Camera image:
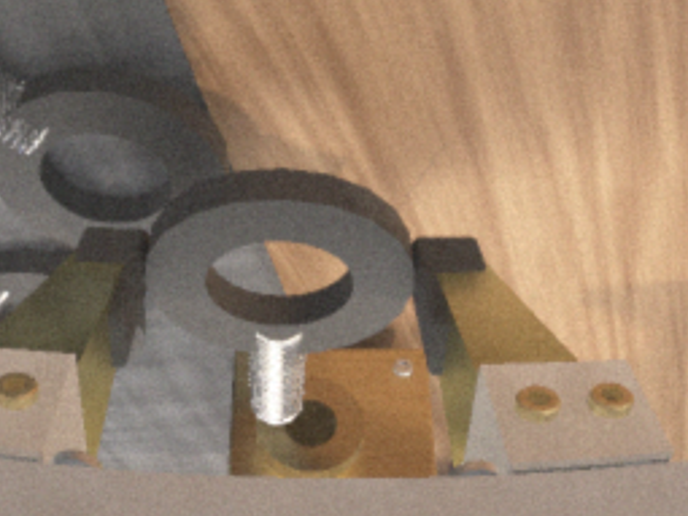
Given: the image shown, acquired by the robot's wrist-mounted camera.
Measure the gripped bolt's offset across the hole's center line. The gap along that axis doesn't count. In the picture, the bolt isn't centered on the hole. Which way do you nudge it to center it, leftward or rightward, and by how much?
Rightward, 6.7 mm

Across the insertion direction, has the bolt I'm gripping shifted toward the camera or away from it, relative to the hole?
It has shifted away from the camera.

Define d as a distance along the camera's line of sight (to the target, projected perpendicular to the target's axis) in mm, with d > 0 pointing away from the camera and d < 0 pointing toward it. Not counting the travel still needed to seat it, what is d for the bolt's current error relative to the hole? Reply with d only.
2.1

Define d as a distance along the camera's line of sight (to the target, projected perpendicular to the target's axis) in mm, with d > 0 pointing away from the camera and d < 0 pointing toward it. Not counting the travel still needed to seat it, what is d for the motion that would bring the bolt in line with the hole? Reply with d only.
-2.1
